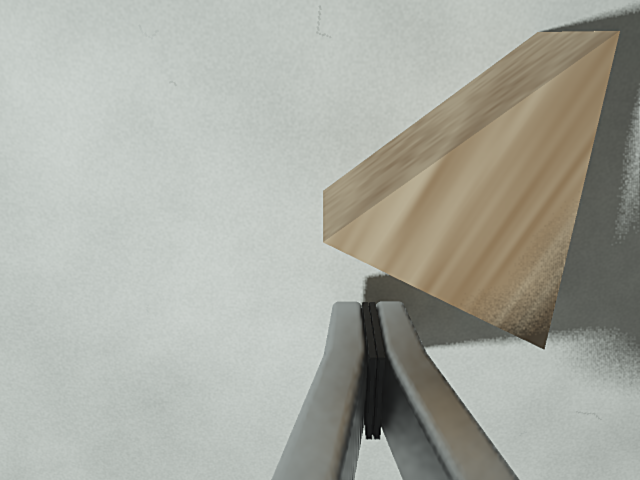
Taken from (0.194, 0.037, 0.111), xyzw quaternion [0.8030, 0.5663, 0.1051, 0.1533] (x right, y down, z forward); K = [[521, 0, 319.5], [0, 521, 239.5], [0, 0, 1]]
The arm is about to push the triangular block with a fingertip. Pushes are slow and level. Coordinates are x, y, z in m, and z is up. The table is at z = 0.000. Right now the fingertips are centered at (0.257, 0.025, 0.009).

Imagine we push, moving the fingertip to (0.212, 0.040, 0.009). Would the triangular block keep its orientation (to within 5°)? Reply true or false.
false

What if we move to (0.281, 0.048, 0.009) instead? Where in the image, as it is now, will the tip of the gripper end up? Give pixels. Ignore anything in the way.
(491, 393)
